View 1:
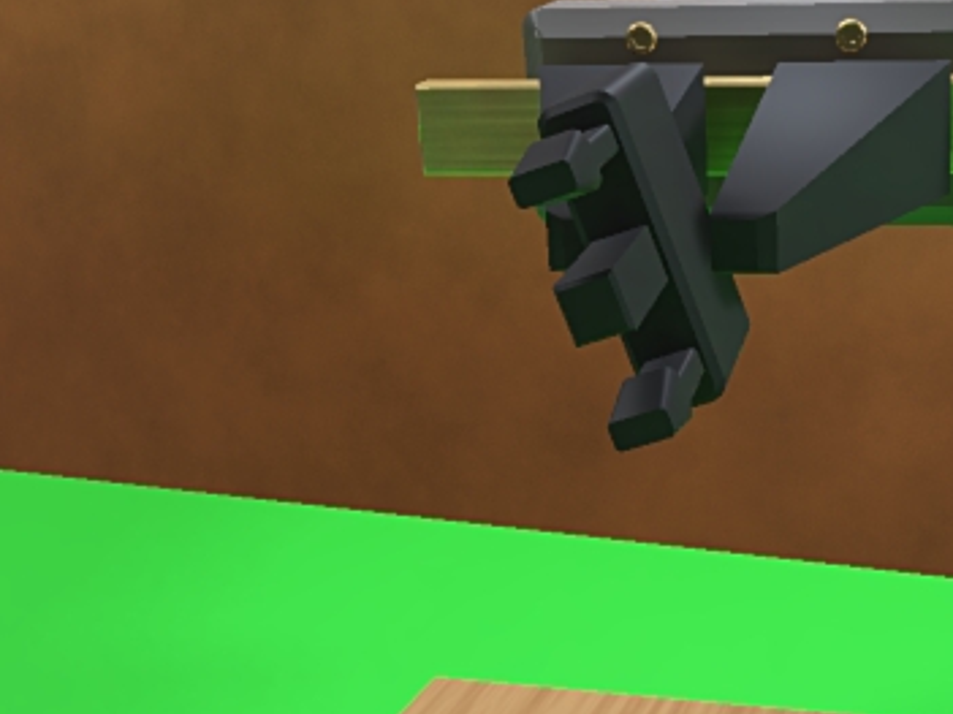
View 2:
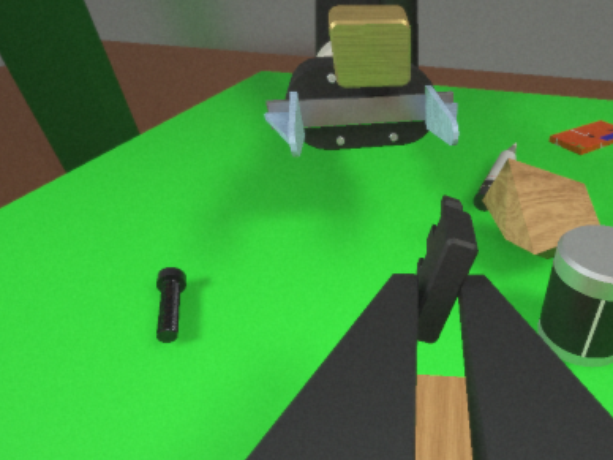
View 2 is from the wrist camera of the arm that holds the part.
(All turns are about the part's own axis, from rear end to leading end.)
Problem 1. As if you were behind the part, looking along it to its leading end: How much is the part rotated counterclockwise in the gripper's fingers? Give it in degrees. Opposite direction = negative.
-18
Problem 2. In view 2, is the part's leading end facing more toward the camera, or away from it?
Away
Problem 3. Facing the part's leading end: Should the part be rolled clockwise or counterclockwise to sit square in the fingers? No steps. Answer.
Clockwise
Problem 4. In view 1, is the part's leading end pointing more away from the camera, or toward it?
Toward
